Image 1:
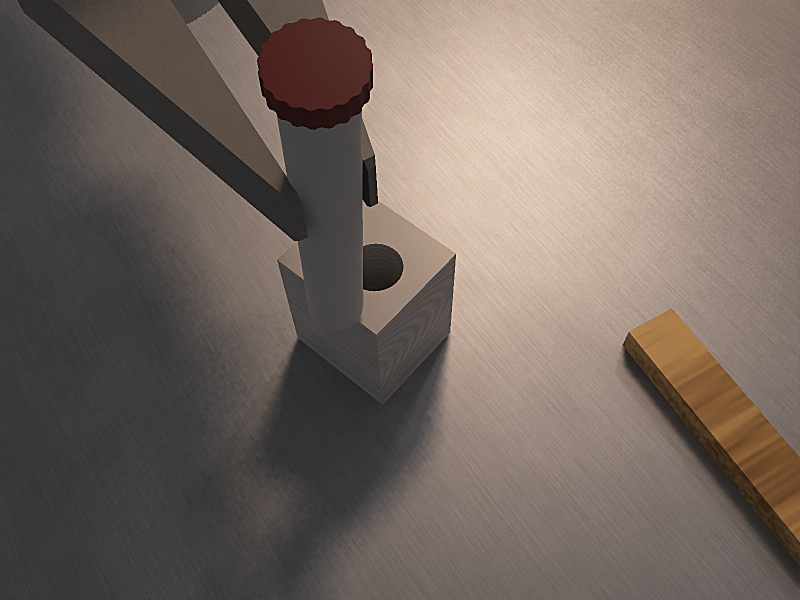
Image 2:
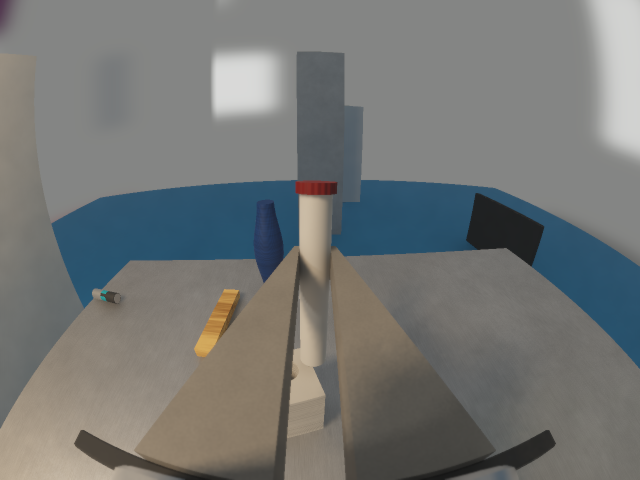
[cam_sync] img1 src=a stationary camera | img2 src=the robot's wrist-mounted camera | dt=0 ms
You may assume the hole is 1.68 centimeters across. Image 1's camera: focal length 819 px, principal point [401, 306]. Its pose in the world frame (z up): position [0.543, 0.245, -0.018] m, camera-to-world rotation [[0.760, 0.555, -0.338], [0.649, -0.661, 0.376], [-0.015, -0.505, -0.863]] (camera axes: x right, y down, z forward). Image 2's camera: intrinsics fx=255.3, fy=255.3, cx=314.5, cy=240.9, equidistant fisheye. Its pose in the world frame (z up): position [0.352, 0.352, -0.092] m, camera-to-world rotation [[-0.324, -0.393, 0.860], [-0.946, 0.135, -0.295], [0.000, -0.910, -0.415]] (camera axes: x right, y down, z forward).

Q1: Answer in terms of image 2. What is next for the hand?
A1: Swing the held vial's tail end 8° toward the viewer, pivoting on its bottom. Move the held vial 17.5 mm to the left and 5.7 mm toward the viewer. Then slide it straight in.
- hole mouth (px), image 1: [375, 267]
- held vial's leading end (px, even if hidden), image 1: [336, 306]
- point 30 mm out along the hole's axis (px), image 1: [370, 205]
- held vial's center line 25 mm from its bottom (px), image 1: [332, 268]
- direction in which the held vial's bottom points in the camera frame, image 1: [-0.04, 0.39, 0.92]
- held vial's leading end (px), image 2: [313, 359]
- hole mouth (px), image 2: [285, 370]
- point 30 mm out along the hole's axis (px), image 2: [280, 337]
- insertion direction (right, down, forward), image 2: [0.00, 0.91, 0.42]
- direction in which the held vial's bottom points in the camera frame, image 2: [-0.02, 0.96, 0.29]
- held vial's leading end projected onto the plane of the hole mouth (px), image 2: [313, 361]
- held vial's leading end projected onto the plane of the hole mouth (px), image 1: [336, 310]
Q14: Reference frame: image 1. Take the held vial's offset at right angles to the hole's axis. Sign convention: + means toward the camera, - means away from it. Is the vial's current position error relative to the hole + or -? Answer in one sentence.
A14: The error is +.
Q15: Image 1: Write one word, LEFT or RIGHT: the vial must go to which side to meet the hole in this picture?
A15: RIGHT
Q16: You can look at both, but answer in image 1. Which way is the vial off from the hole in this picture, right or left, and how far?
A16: Left, 12.6 mm
